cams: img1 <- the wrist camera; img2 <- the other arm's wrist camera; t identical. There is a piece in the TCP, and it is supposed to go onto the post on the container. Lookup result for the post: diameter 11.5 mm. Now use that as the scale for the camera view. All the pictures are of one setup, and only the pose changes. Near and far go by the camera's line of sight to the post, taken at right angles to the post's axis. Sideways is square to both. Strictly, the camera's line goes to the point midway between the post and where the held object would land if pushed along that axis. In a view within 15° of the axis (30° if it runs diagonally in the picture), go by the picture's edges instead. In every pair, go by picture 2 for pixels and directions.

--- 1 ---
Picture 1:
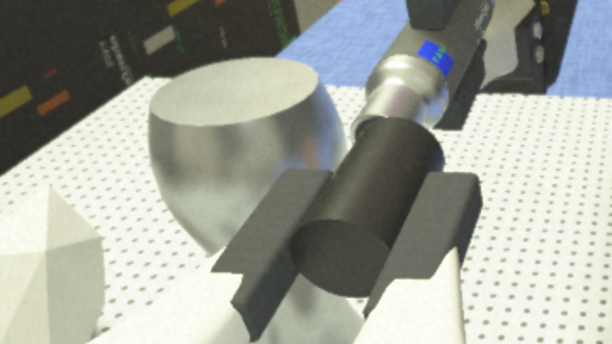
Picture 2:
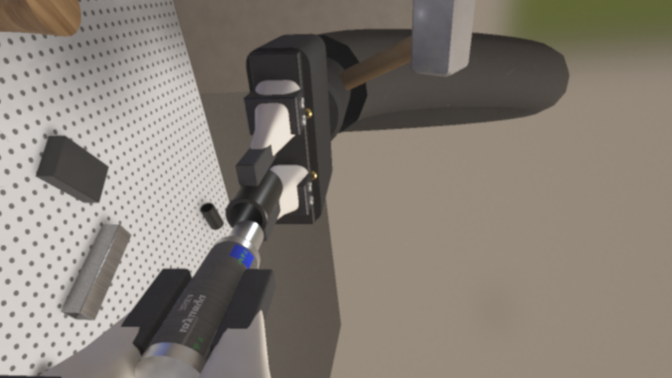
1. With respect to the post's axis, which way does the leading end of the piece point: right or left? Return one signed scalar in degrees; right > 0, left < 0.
0
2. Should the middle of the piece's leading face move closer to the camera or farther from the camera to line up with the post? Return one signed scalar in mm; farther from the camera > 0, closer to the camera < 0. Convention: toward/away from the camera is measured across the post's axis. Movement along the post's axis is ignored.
3.8
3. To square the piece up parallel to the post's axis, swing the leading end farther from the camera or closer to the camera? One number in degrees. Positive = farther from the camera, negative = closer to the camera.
0
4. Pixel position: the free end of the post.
(248, 233)
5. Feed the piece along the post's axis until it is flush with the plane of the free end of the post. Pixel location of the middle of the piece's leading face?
(243, 221)
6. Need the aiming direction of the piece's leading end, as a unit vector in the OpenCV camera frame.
[-0.07, 0.56, -0.83]

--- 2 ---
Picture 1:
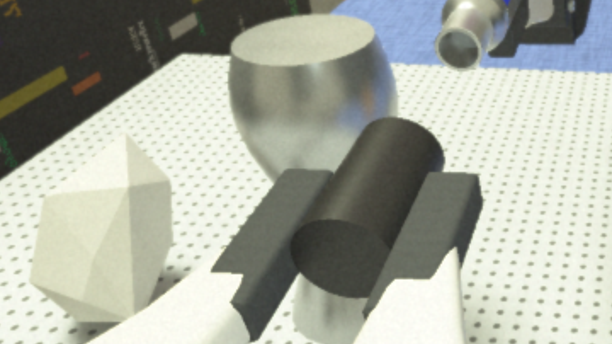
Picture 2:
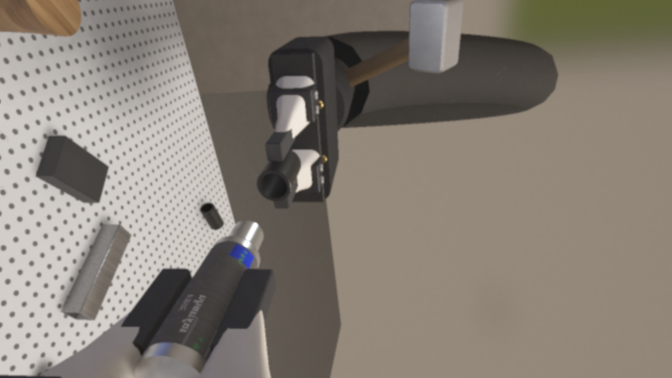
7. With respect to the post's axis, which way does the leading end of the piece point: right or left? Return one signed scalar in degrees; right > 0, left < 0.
0
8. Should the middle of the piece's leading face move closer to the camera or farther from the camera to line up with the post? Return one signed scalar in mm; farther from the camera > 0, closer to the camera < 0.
0.0
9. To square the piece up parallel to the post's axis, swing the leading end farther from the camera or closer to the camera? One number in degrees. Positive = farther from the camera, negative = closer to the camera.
0
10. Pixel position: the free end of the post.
(248, 233)
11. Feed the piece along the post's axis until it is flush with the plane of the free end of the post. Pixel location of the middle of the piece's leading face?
(248, 233)
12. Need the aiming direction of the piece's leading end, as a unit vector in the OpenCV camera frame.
[-0.07, 0.56, -0.83]

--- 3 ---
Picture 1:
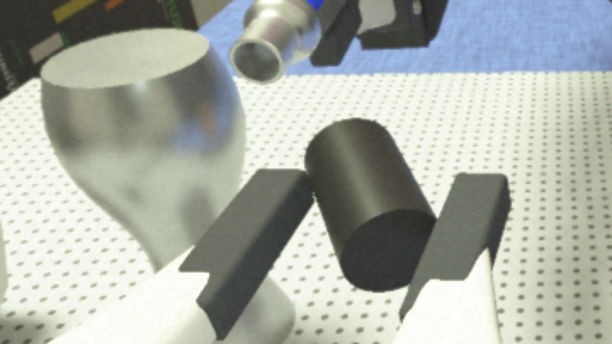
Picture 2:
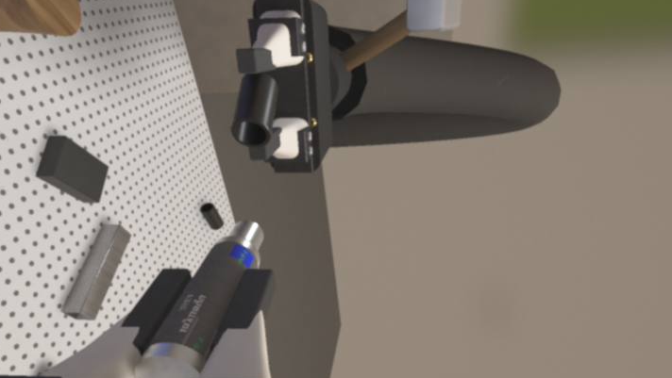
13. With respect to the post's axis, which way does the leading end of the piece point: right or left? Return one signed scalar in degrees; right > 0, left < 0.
18
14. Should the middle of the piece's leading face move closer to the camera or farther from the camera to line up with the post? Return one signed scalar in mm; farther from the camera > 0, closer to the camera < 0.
19.2
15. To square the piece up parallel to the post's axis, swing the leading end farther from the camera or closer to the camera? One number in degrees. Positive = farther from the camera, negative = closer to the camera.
-20
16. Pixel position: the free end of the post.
(248, 233)
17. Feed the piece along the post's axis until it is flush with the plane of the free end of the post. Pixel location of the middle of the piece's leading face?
(224, 163)
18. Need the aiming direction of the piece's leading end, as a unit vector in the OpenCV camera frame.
[-0.01, 0.87, -0.49]

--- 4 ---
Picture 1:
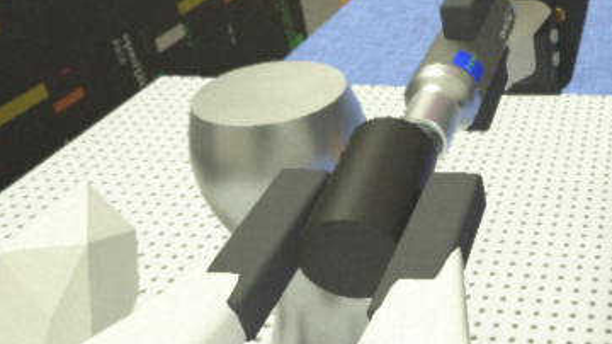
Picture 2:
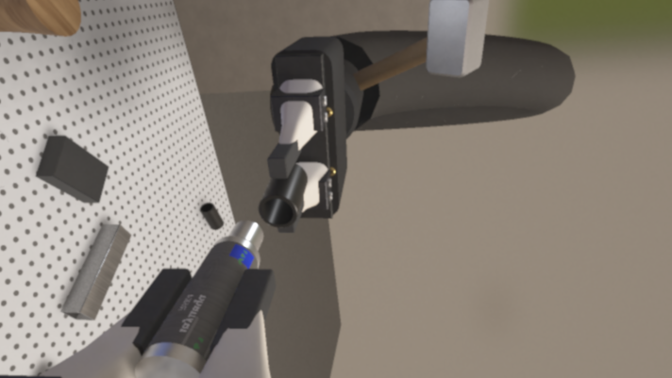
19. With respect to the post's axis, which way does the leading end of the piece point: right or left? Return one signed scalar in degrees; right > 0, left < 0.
3
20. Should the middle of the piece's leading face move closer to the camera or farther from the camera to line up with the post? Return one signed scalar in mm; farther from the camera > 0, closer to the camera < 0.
4.7
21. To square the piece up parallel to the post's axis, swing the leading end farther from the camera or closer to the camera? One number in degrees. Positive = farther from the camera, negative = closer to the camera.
-5
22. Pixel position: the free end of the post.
(248, 233)
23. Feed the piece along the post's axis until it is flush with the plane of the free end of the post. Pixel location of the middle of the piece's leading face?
(268, 231)
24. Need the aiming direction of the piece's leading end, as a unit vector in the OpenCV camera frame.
[-0.07, 0.63, -0.77]

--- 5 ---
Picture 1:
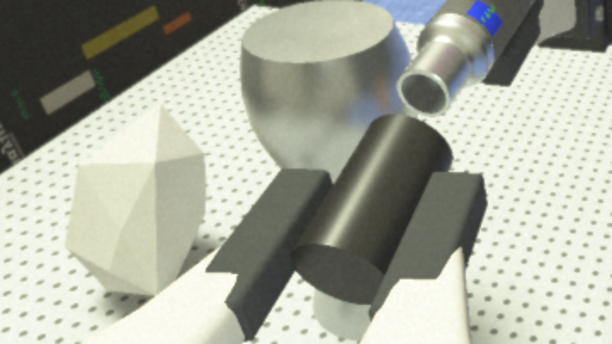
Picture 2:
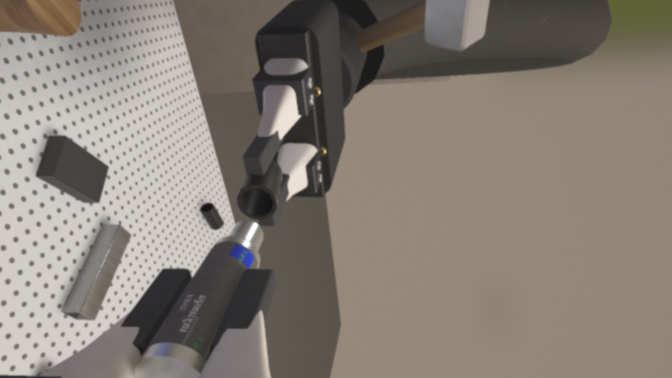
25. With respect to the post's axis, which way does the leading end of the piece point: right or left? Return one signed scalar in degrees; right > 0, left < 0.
7
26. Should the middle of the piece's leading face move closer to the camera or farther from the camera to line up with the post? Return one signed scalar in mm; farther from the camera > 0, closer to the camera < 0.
3.9
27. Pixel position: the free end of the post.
(248, 233)
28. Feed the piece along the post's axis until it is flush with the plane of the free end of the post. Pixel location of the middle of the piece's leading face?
(246, 222)
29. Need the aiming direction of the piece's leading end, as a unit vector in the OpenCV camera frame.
[0.06, 0.56, -0.82]

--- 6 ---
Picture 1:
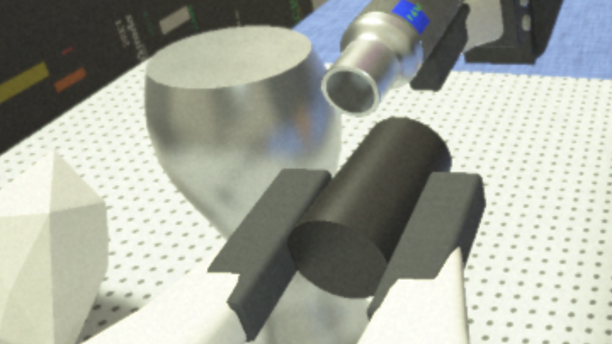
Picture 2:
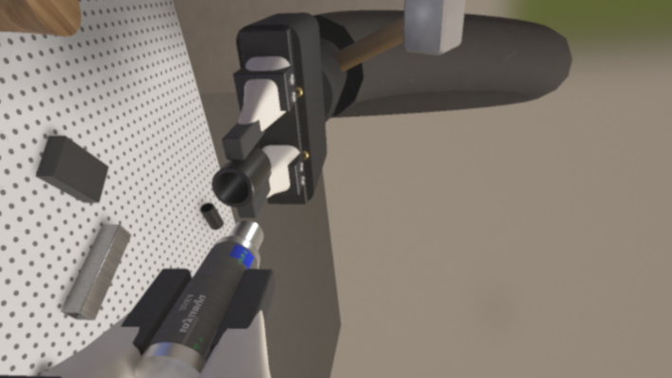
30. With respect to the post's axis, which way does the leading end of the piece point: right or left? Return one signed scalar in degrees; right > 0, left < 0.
-2
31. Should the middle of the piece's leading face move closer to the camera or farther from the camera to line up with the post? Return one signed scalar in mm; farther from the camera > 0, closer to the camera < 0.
7.1
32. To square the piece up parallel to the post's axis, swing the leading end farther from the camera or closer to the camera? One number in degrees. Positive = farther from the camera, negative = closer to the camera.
3
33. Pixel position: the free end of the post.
(248, 233)
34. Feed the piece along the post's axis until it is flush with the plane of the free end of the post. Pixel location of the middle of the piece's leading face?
(223, 200)
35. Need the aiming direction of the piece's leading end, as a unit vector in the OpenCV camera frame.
[-0.07, 0.50, -0.86]
